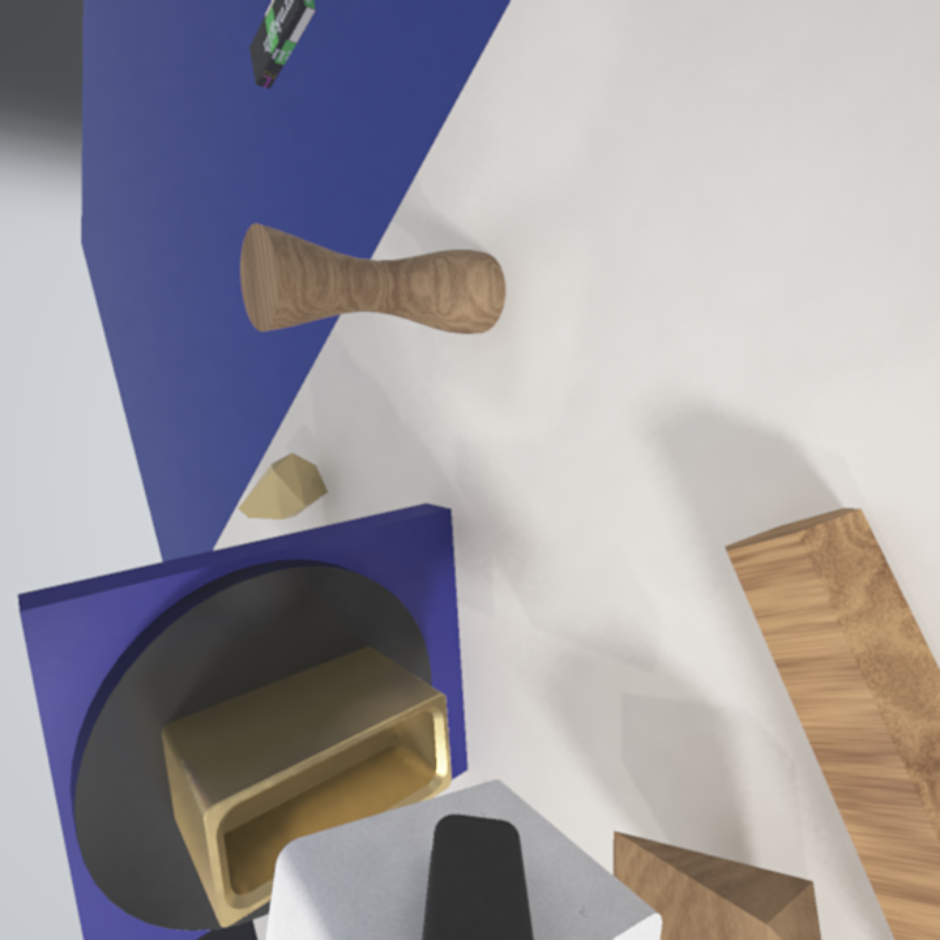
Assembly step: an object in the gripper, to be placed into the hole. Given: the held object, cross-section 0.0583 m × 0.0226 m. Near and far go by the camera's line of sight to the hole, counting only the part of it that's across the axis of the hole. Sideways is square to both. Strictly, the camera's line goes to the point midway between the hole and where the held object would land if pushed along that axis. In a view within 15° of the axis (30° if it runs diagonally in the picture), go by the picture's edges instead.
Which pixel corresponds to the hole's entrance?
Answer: x=347, y=796
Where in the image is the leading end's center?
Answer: x=401, y=854
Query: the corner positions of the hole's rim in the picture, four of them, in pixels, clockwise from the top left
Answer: x=222, y=817, x=437, y=708, x=442, y=781, x=235, y=908
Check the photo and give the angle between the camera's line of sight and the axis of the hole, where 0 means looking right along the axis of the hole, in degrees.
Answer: 44
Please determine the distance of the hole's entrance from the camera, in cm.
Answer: 17.1 cm
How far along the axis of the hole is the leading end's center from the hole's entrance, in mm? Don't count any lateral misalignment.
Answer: 24.7 mm
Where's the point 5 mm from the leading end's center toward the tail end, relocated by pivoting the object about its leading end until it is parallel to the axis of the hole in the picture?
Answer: x=413, y=868
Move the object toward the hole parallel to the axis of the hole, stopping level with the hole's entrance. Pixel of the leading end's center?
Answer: x=349, y=796
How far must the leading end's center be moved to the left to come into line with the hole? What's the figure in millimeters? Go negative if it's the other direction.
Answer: 0.3
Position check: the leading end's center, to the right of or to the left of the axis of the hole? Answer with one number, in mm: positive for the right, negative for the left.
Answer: 0.3
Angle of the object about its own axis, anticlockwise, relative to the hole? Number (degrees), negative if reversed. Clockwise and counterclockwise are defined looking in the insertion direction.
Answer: -14
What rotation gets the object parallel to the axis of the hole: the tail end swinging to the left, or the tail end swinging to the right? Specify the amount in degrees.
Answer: 3 degrees right
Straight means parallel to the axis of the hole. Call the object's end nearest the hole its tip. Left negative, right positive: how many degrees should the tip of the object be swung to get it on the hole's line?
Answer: -3°
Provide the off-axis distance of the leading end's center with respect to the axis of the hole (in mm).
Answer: 0.4
